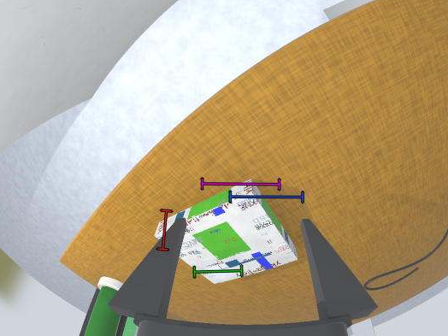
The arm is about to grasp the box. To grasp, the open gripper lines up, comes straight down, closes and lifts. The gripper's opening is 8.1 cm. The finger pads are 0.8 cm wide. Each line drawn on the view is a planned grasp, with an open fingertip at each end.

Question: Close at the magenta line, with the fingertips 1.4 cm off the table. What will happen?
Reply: A finger catches its edge, and pushes it aside.
